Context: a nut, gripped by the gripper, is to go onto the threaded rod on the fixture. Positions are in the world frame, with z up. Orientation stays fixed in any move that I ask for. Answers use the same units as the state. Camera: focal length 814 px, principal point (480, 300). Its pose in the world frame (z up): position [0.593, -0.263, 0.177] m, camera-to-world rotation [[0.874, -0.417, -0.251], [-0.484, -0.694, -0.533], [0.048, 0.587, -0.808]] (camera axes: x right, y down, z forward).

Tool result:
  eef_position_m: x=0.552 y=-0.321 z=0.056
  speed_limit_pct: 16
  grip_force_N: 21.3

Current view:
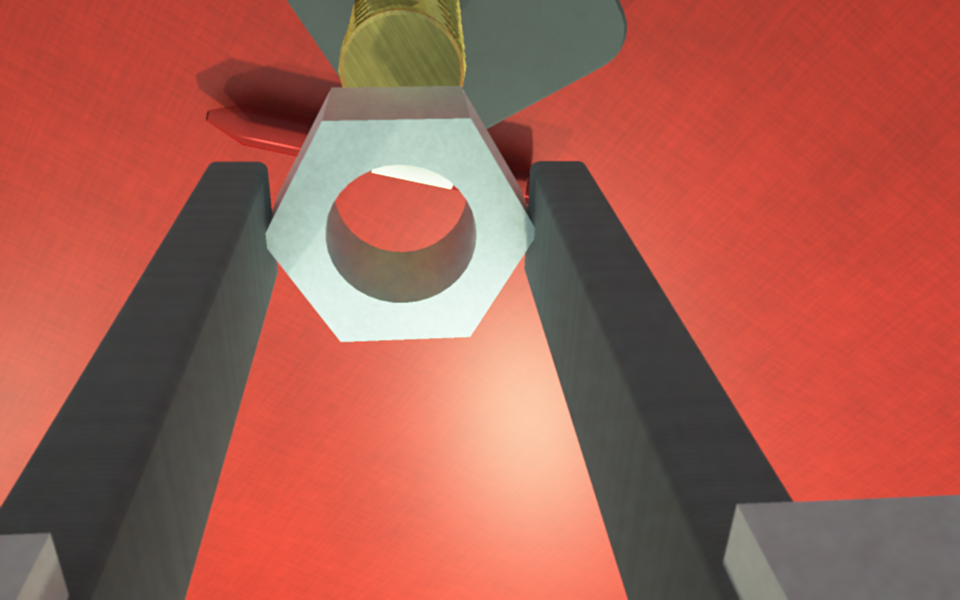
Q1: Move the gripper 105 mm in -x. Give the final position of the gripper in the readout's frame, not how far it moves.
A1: x=0.447 y=-0.321 z=0.056
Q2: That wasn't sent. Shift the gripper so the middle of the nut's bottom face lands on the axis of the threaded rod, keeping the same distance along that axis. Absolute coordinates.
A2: x=0.561 y=-0.307 z=0.056
